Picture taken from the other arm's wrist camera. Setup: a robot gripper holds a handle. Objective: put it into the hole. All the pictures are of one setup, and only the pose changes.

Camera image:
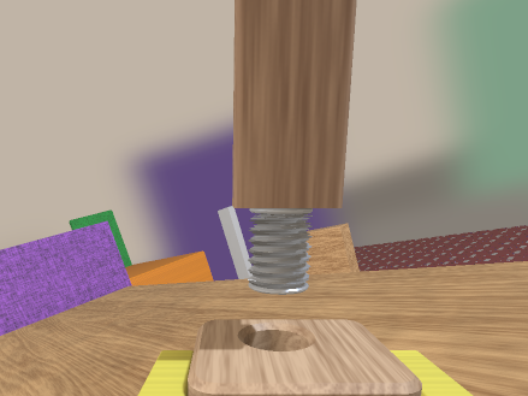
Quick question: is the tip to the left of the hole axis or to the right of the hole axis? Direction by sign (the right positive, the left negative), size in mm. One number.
0
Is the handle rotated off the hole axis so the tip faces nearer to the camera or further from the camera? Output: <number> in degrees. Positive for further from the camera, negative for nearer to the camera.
0
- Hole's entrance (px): x=276, y=335
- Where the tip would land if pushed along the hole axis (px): x=276, y=335

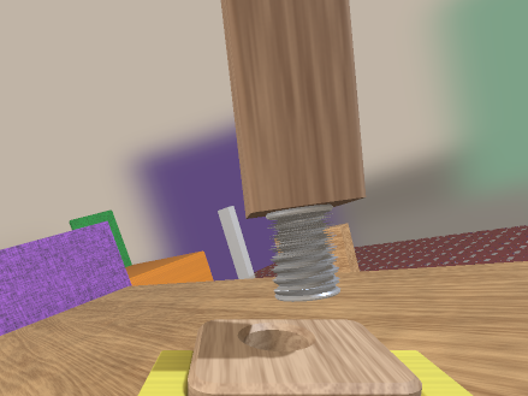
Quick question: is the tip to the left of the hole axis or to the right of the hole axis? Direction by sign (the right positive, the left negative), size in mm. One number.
7
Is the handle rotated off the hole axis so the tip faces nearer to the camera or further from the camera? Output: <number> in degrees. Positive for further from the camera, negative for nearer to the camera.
-5
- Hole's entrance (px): x=276, y=335
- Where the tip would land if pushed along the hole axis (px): x=304, y=346

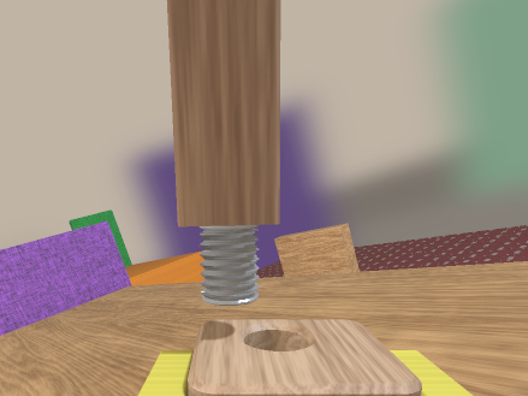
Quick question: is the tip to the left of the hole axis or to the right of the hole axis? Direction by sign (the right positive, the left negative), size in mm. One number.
-13
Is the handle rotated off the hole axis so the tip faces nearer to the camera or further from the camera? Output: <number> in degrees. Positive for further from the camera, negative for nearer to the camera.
0
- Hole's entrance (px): x=276, y=335
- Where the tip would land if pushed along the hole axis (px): x=230, y=330

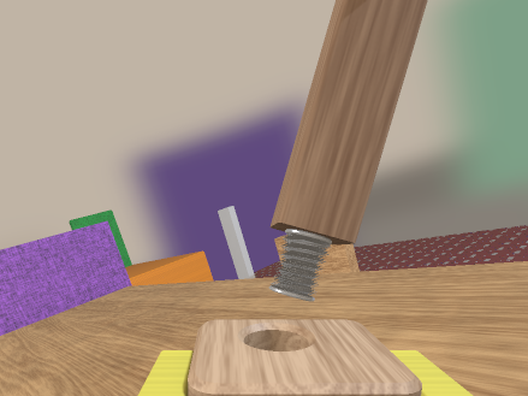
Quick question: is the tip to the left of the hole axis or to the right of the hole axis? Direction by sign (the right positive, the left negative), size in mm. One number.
4
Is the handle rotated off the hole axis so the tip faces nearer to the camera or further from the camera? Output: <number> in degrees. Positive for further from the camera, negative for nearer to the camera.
-11
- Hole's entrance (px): x=276, y=335
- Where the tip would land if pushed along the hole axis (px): x=290, y=309

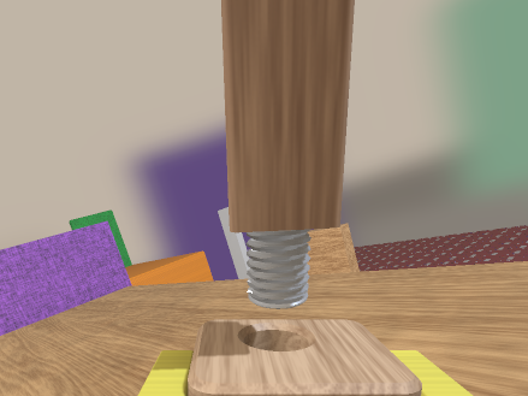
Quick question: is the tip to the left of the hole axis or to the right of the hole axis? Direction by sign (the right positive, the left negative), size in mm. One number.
0
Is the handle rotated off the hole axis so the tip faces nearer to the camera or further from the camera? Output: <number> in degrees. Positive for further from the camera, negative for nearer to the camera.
8
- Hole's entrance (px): x=276, y=335
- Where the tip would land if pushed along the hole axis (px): x=276, y=335
